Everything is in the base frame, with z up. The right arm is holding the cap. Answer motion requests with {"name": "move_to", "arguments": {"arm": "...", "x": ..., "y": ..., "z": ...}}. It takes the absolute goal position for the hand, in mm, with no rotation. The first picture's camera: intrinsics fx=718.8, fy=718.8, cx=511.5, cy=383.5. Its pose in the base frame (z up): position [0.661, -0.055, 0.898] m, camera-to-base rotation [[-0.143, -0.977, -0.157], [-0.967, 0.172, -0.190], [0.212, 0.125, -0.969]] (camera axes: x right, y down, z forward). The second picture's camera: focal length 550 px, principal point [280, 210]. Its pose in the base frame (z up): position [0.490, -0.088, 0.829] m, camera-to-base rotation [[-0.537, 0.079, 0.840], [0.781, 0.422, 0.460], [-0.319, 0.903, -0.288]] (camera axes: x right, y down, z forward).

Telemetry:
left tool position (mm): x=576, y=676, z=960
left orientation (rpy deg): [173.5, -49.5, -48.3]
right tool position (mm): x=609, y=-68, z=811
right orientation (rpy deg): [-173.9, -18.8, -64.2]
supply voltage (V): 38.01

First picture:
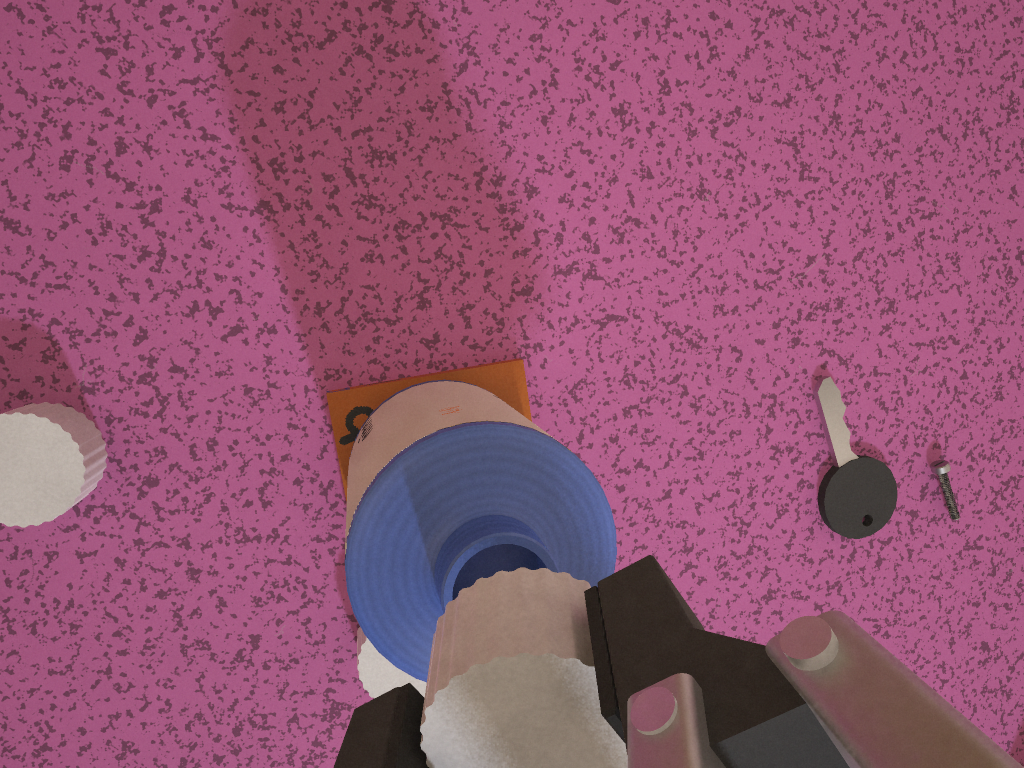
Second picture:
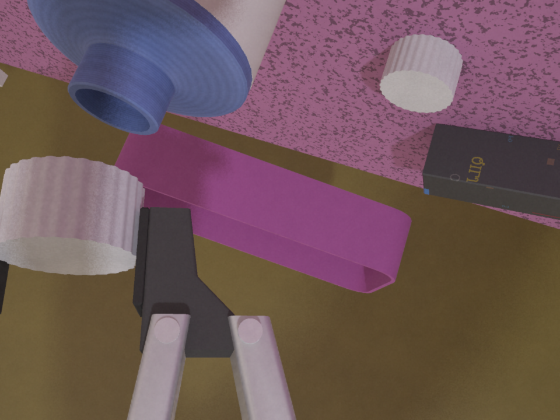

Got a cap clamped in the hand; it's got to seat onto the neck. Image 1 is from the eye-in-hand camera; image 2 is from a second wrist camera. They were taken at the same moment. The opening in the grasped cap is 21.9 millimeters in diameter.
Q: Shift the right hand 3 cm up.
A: {"name": "move_to", "arguments": {"arm": "right", "x": 609, "y": -68, "z": 841}}
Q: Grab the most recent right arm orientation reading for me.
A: [-173.9, -18.8, -64.2]
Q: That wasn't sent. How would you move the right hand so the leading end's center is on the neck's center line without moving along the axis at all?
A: {"name": "move_to", "arguments": {"arm": "right", "x": 609, "y": -68, "z": 811}}
